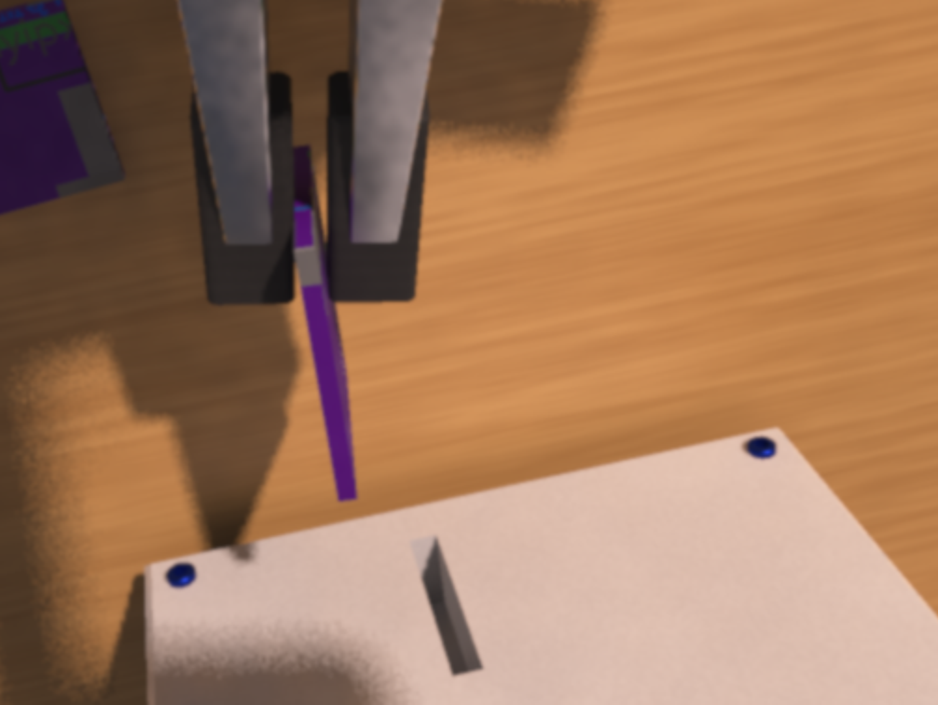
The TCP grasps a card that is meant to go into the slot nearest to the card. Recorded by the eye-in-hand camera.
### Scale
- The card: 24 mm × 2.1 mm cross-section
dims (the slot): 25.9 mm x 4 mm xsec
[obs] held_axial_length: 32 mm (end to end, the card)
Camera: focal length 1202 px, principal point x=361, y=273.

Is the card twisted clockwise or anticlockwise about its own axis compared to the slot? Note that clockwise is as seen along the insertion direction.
Clockwise

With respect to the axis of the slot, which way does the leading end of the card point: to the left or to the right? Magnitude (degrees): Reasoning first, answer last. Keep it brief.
Leading end at x=343, y=433
30 mm back along its center line: x=305, y=209
If it were straight, that would be at x=304, y=204
The difference has a component of 0.5 px to the right
At about 9.5 px/mm, that's 0.5 / 9.5 = 0.1 mm
Its rear end leans asin(0.1 / 30) = 0° that way
=> 0°

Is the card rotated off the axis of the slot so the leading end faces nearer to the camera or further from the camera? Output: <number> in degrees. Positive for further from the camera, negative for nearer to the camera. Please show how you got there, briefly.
If it were straight, the card would be seen about 54° from end-on
It's seen about 52° from end-on
Its rear end leans 54 - 52 = 2° nearer to the camera, so its leading end points further from the camera
=> 2

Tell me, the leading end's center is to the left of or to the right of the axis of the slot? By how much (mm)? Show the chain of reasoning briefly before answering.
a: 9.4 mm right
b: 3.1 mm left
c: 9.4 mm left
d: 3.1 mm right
Leading end at x=343, y=433, slot at x=443, y=600
Gap along the axis ≈ 32.1 mm
Pushed straight in, it lands at x=376, y=632
Its miss has a component of 71.1 px to the left
Scale that way ≈ 7.59 px/mm
Offset = 71.1 / 7.59 = 9.4 mm
=> c

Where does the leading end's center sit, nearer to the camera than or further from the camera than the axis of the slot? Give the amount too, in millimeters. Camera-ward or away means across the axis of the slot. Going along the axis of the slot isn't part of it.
Nearer, 3.9 mm

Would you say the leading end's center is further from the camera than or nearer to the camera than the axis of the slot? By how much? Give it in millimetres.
Nearer, 3.9 mm

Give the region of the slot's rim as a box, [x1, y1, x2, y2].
[409, 534, 483, 676]

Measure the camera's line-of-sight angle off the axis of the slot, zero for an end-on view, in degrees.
46°

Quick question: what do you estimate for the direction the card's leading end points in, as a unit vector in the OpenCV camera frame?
[0.12, 0.85, 0.51]

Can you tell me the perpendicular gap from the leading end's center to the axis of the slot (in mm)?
10.1 mm
